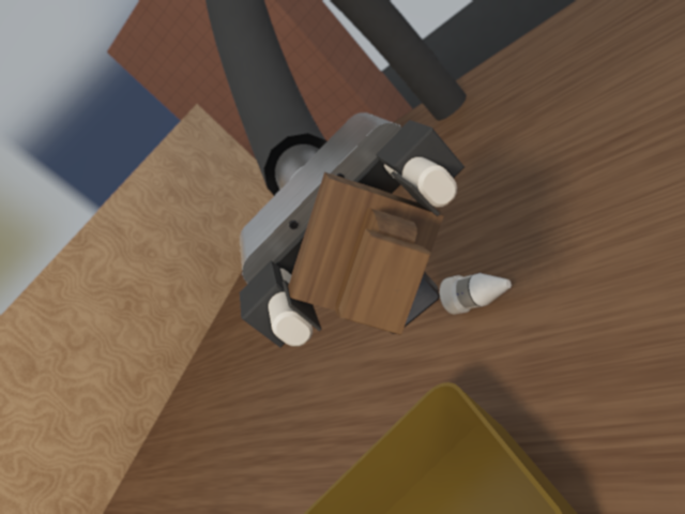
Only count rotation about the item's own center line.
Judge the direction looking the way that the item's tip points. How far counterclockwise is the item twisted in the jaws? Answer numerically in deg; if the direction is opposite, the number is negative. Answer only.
-26.8

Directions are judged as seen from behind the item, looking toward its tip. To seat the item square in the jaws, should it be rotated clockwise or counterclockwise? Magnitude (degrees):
Counterclockwise, 26.8°
